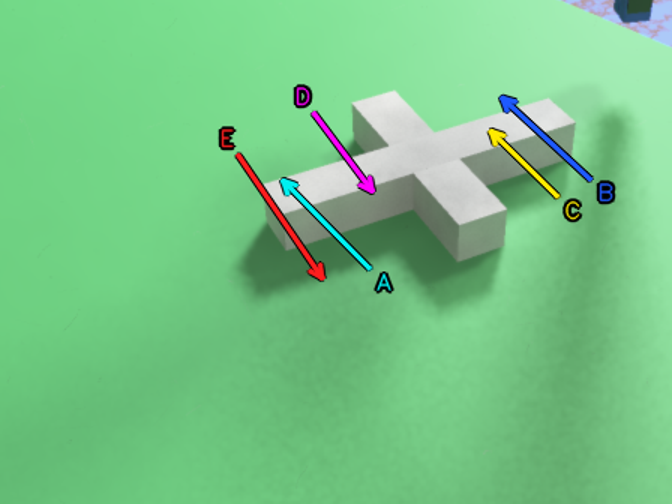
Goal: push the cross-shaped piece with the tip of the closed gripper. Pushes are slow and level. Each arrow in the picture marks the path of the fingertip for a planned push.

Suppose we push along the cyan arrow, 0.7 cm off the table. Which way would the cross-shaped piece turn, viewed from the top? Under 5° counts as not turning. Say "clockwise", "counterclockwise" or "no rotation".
clockwise
